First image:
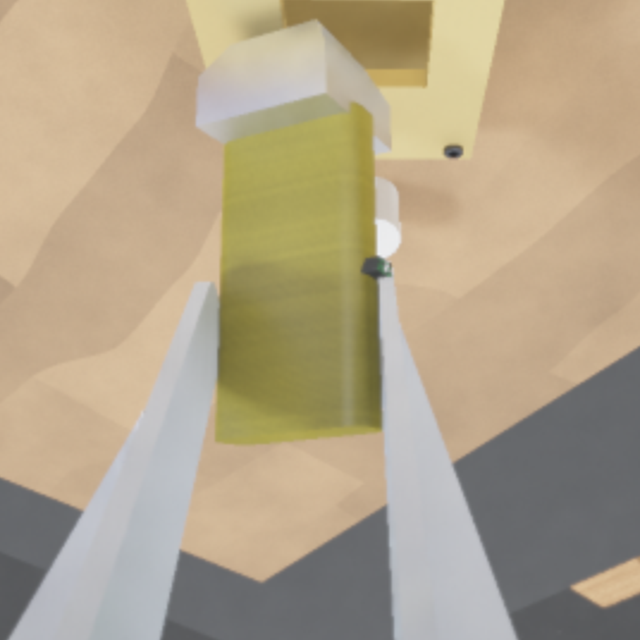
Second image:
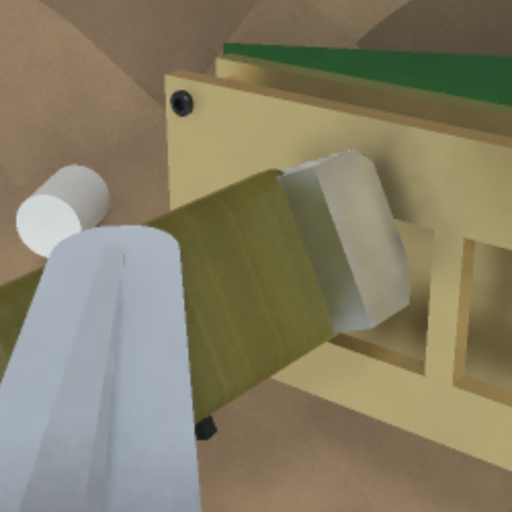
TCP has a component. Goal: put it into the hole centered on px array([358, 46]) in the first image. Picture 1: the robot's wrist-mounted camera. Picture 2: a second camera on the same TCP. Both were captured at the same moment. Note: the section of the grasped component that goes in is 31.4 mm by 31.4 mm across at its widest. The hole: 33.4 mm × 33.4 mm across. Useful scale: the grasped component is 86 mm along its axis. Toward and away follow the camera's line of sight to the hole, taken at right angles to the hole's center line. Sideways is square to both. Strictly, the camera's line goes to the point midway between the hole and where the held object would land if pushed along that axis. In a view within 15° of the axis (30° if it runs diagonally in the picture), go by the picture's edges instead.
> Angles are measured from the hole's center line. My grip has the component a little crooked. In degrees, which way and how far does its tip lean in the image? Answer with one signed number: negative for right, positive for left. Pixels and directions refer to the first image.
2°

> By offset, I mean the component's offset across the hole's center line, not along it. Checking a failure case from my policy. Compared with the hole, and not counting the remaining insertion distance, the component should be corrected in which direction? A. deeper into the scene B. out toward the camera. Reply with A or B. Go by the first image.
B

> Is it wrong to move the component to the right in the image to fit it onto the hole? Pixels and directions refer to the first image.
No

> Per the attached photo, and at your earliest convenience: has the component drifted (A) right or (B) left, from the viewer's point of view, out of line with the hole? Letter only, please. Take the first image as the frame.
B

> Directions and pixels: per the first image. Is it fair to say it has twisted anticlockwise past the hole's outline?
Yes

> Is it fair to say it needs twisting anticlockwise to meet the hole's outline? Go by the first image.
No

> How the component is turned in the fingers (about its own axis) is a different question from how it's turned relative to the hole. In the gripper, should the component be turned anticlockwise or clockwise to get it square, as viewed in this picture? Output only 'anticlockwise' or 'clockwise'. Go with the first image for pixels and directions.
clockwise

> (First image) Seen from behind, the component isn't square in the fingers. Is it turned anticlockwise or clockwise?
anticlockwise

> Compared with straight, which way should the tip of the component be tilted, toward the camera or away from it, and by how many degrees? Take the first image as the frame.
Away from the camera, 5°

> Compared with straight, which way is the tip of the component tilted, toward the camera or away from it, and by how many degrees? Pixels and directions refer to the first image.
Toward the camera, 5°
